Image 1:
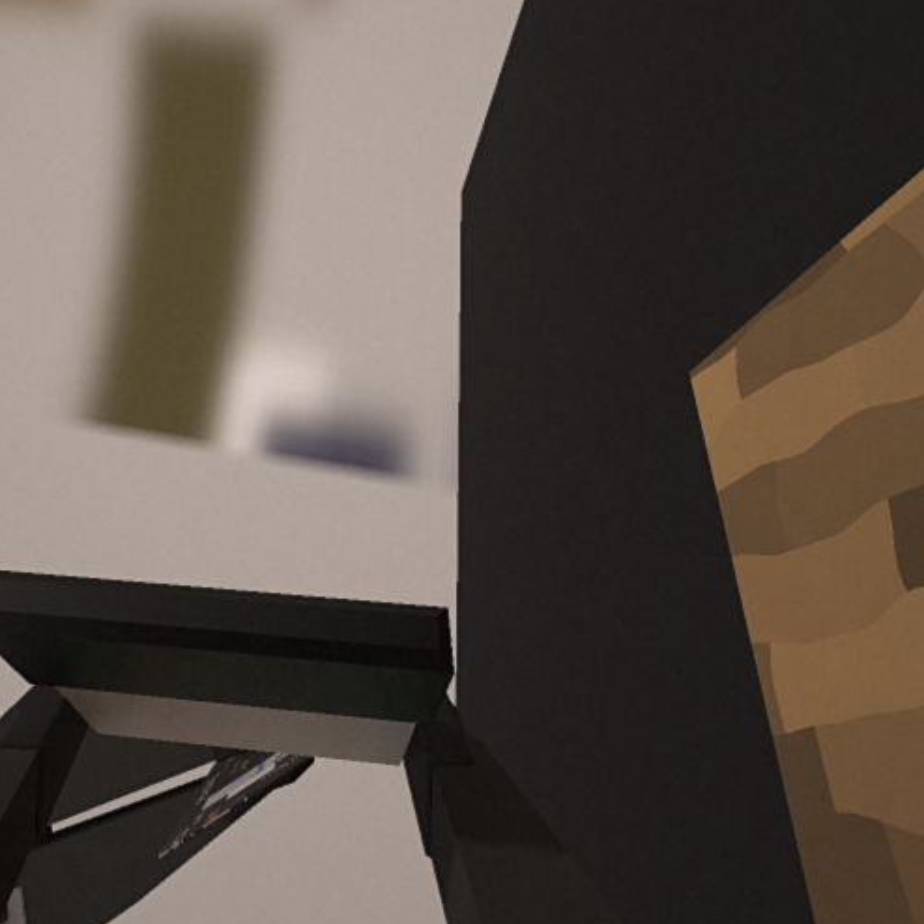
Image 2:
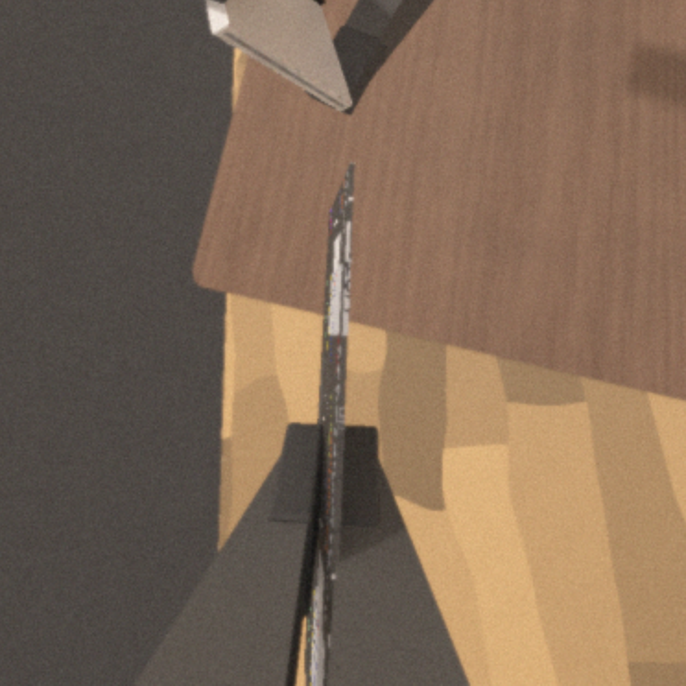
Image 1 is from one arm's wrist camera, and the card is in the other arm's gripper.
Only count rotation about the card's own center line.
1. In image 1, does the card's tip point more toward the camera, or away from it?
toward
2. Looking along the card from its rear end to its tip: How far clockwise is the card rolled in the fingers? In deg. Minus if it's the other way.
+7
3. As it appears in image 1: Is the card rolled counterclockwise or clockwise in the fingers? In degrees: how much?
counterclockwise, 7 deg
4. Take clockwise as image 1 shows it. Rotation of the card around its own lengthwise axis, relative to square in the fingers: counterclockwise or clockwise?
counterclockwise
